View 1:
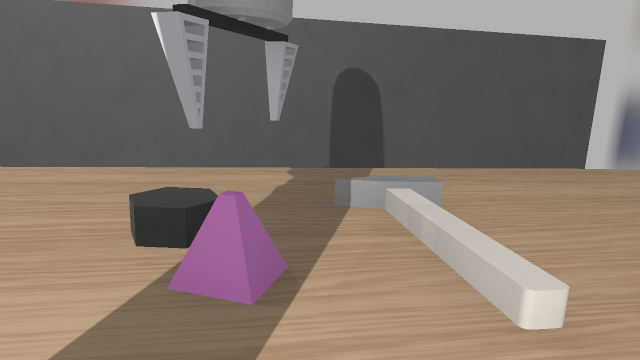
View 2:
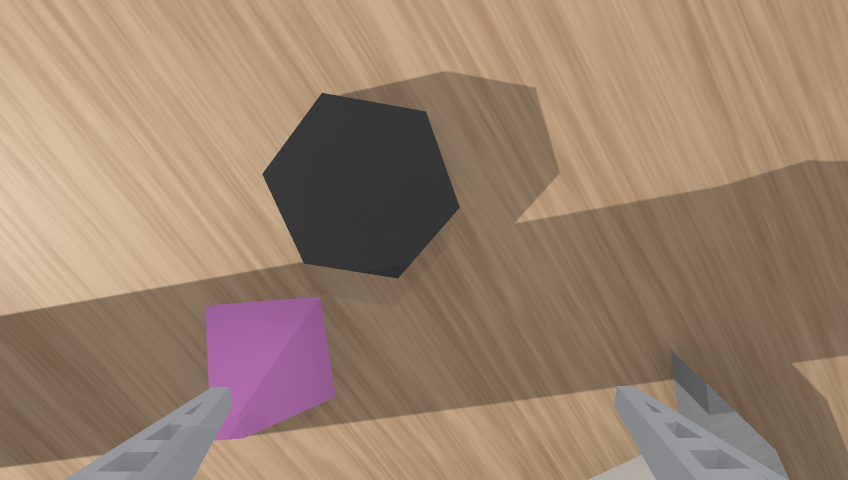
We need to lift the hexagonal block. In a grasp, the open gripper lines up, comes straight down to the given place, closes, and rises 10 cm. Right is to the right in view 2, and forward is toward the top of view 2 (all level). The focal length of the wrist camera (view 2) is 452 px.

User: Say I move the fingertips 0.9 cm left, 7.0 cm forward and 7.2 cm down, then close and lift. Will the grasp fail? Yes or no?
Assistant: Yes
